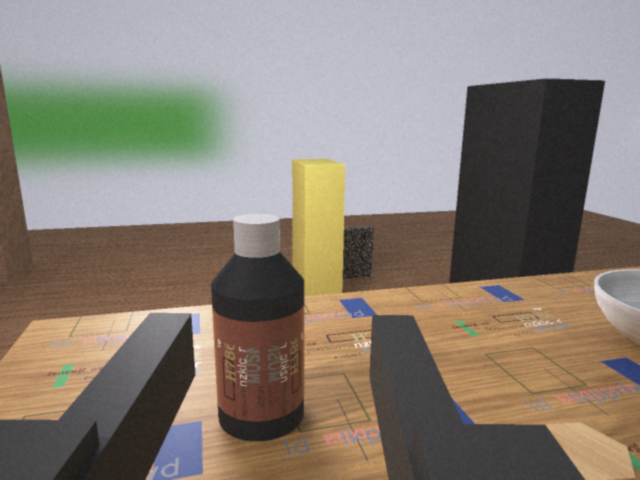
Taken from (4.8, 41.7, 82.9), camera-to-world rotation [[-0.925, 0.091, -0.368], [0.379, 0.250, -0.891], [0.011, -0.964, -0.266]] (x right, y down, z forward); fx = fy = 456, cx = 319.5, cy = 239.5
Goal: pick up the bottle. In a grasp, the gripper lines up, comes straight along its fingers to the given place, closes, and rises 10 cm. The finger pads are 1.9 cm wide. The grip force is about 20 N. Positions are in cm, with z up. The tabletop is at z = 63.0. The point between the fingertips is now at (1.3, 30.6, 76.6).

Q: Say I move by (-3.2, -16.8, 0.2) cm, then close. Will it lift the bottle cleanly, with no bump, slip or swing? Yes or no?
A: Yes
